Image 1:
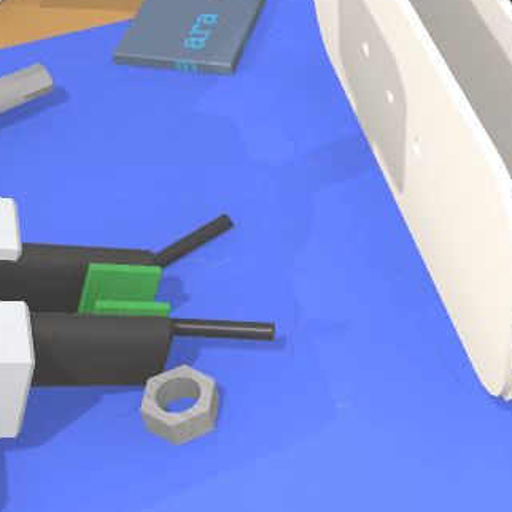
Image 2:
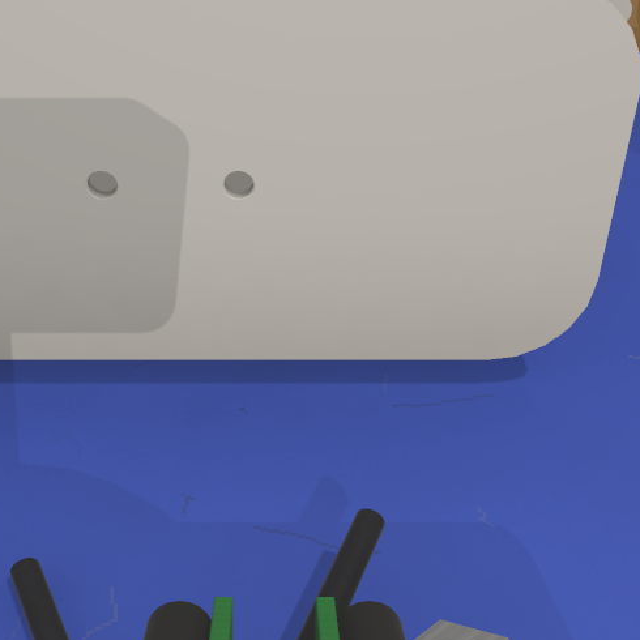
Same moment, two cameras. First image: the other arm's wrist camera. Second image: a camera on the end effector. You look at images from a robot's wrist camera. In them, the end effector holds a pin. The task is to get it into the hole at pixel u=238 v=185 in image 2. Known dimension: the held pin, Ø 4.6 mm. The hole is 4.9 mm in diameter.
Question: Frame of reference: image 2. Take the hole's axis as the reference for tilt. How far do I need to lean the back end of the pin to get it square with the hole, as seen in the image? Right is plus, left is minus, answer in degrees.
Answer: 22°
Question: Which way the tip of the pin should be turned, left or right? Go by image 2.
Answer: It should be turned to the left.
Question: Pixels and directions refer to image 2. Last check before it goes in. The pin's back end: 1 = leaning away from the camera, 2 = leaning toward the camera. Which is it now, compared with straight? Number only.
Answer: 2
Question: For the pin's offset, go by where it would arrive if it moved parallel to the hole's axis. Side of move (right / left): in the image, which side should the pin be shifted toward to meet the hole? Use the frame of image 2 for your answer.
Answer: Left
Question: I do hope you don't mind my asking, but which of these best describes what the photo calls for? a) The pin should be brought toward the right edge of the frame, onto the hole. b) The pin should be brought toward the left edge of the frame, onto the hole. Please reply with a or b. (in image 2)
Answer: b
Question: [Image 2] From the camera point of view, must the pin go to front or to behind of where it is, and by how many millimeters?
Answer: To front, 33.6 mm
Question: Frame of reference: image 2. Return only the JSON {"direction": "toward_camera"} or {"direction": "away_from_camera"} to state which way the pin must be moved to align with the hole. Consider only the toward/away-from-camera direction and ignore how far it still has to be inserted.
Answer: {"direction": "toward_camera"}
